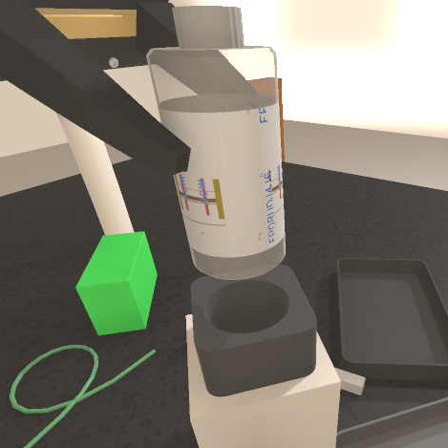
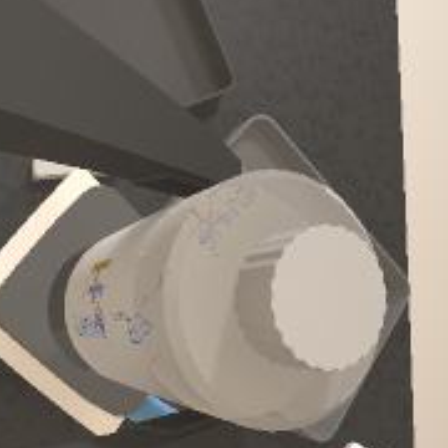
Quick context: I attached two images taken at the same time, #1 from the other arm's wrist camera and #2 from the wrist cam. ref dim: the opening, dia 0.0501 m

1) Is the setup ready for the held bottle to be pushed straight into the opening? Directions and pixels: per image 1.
Yes. It's lined up and straight, so push it straight in.
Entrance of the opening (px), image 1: x=247, y=304
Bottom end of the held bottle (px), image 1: x=240, y=255
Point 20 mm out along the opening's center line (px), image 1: x=243, y=276
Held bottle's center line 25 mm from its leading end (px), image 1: x=234, y=212
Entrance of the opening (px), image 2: x=110, y=309
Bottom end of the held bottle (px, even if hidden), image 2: x=135, y=307
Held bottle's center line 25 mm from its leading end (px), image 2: x=161, y=306
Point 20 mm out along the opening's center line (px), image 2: x=125, y=308
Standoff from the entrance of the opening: 32.8 mm
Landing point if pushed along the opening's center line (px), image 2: x=109, y=309
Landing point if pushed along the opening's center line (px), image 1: x=246, y=303
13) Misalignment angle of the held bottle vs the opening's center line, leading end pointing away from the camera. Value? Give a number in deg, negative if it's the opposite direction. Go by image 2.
0
